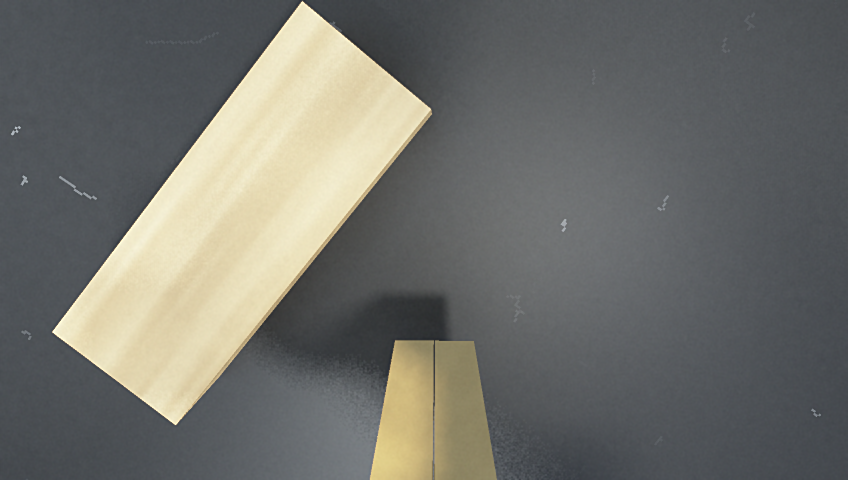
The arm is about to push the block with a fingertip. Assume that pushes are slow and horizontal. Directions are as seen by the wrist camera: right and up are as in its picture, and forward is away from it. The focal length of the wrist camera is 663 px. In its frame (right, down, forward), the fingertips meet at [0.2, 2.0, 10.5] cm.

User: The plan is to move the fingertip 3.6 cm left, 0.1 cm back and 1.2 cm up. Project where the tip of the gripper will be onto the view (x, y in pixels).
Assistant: [203, 292]

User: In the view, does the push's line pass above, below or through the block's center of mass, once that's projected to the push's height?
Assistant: Below it

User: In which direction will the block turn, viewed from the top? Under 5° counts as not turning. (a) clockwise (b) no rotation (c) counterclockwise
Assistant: a
